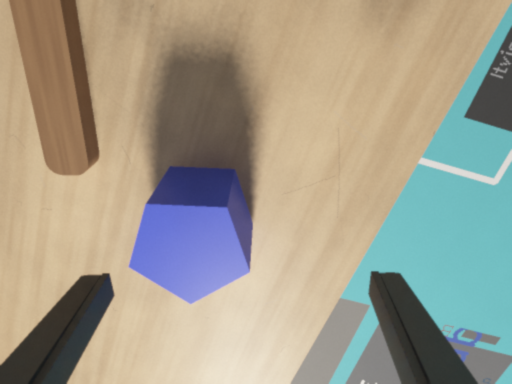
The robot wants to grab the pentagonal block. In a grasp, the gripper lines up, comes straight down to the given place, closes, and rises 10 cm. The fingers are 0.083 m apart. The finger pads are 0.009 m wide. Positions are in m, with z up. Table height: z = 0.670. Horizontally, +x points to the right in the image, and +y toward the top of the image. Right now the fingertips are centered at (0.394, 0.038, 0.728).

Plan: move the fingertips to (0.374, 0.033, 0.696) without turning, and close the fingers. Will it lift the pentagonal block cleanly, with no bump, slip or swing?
Yes.

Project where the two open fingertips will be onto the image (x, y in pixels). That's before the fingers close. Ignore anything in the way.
(96, 243) and (299, 241)

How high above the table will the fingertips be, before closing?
0.026 m

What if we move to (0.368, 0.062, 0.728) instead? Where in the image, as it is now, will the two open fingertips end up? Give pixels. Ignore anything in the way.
(15, 218) and (291, 215)

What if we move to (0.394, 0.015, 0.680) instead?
(158, 257) and (337, 255)
